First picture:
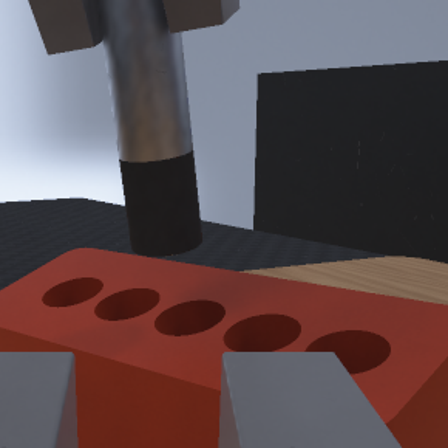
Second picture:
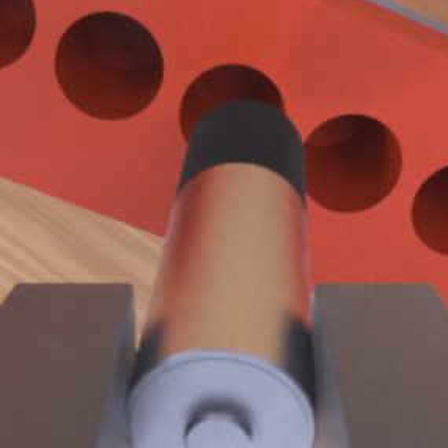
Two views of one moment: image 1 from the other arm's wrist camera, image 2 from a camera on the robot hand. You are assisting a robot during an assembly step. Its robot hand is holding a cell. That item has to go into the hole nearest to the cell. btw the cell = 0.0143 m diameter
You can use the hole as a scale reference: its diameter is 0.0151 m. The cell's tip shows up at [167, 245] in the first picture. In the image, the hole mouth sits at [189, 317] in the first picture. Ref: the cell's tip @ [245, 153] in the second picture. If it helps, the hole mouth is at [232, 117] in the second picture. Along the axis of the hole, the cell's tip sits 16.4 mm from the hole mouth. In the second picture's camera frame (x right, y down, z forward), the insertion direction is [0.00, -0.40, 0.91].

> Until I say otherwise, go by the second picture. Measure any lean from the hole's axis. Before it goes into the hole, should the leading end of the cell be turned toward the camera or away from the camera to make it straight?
away
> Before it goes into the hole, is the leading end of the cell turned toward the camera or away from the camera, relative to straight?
toward
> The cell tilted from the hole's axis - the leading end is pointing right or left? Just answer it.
right
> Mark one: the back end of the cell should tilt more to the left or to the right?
right
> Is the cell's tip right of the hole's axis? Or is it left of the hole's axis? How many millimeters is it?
right, 1.4 mm
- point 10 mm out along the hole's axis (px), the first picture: [180, 274]
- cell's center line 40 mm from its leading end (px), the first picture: [141, 34]
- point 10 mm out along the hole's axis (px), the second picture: [233, 137]
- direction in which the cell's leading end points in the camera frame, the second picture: [0.06, -0.49, 0.87]
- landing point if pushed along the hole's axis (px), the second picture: [242, 117]
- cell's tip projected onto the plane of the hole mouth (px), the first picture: [183, 317]
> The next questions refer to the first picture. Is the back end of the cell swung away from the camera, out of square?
Yes
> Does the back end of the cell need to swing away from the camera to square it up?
No
